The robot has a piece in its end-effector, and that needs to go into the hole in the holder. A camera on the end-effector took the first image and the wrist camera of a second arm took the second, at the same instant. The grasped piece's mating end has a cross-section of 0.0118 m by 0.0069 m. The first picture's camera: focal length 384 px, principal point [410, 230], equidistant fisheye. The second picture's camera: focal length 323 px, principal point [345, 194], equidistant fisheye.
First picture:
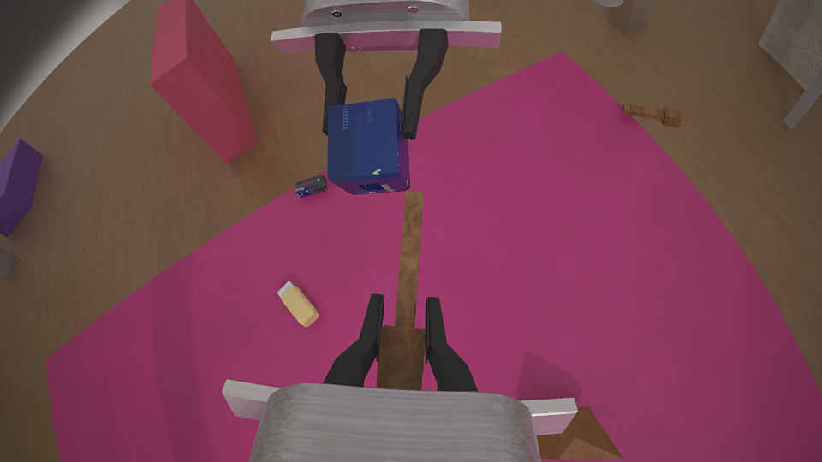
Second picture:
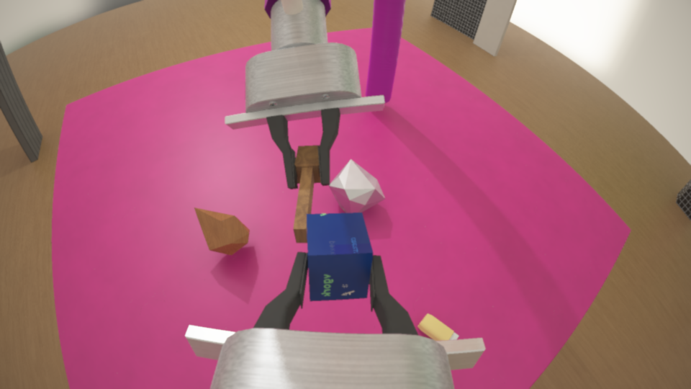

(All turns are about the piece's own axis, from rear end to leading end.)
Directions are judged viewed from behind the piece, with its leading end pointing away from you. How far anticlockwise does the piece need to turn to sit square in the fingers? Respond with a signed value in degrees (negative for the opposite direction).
-4.2

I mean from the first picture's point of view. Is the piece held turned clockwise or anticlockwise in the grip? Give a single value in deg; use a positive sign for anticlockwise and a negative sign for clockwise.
4.2

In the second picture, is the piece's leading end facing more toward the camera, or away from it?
toward
